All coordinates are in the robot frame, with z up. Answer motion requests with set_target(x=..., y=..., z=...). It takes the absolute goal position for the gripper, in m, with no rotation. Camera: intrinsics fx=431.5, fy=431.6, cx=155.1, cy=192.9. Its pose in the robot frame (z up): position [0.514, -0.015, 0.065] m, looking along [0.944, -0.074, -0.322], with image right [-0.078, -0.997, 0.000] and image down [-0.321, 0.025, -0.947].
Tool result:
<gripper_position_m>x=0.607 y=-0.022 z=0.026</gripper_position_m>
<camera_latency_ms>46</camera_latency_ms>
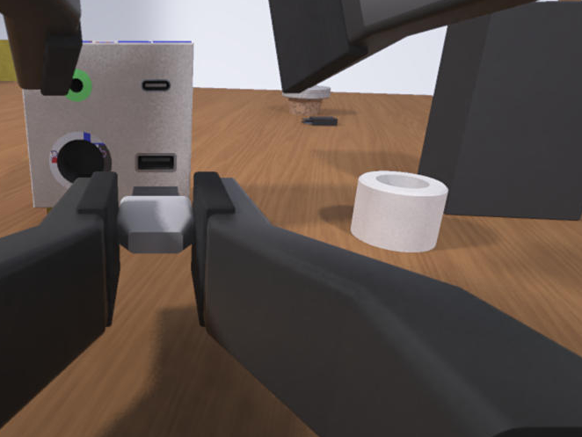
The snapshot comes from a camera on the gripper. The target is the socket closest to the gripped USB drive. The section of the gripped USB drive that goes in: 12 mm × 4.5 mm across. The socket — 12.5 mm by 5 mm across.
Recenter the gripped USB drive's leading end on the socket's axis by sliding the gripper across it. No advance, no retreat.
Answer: set_target(x=0.607, y=-0.022, z=0.026)
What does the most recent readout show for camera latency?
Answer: 46 ms
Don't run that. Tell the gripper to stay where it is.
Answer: set_target(x=0.607, y=-0.022, z=0.026)
